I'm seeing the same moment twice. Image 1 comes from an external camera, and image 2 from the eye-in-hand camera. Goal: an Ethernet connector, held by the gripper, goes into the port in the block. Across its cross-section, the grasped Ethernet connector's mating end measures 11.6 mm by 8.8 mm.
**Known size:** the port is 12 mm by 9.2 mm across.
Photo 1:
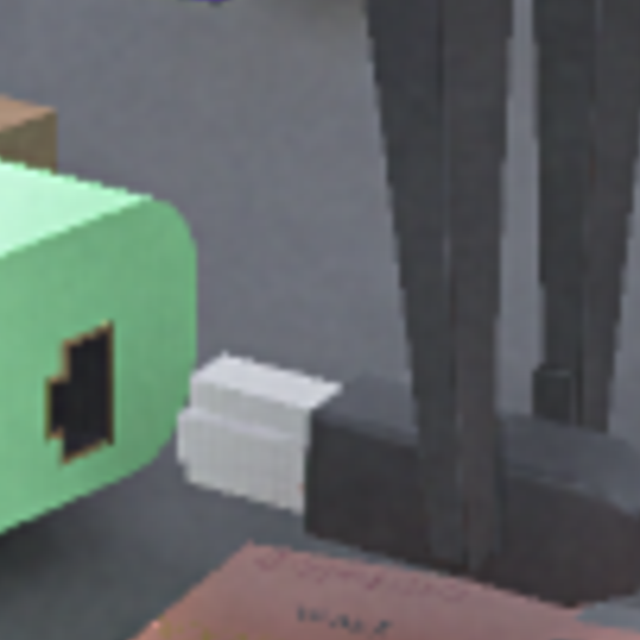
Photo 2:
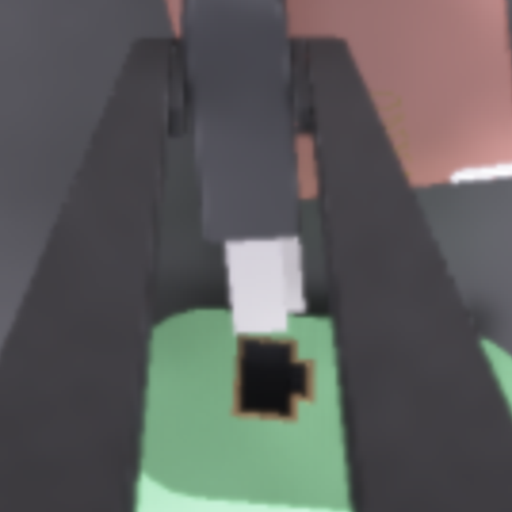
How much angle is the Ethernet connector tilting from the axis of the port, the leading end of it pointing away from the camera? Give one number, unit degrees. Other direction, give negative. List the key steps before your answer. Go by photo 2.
Leading end at [260, 300]
30 mm back along its center line: [243, 102]
If it were straight, that would be at [274, 111]
The difference has a component of 7.9 px away from the camera
At about 4.99 px/mm, that's 7.9 / 4.99 = 1.6 mm
Its back end leans asin(1.6 / 30) = 3° that way, so its leading end points towards the camera
Answer: -3

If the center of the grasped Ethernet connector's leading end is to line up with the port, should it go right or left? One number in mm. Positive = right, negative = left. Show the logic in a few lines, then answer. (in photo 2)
Leading end at [260, 300], port at [266, 376]
Gap along the axis ≈ 13.9 mm
Pushed straight in, it lands at [254, 377]
Its miss has a component of 11.6 px left
Scale that way ≈ 7.37 px/mm
Offset = 11.6 / 7.37 = 1.6 mm
Answer: +1.6

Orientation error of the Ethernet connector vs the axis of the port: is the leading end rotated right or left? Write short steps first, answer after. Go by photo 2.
Leading end at [260, 300]
30 mm back along its center line: [243, 102]
If it were straight, that would be at [274, 111]
The difference has a component of 32.3 px left
At about 8.39 px/mm, that's 32.3 / 8.39 = 3.8 mm
Its back end leans asin(3.8 / 30) = 7° that way, so its leading end points right
Answer: Right

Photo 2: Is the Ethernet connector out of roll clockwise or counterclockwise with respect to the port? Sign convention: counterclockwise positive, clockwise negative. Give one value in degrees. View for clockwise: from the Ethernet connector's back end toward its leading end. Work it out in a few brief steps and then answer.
Across its leading end, its midline runs from [226, 302] to [294, 298]
Matched to the port, that would run from [226, 301] to [294, 300]
So it's rolled about 3° counterclockwise
Answer: +3
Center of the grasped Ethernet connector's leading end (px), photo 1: [203, 417]
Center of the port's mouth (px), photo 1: [86, 393]
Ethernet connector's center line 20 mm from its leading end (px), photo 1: [376, 464]
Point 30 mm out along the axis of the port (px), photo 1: [321, 458]
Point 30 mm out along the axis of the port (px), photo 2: [280, 203]
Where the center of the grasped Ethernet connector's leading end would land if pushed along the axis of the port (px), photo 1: [95, 387]

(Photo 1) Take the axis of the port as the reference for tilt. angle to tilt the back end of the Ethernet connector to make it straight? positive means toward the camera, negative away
+8°

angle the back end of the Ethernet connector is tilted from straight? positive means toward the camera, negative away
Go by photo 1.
-8°
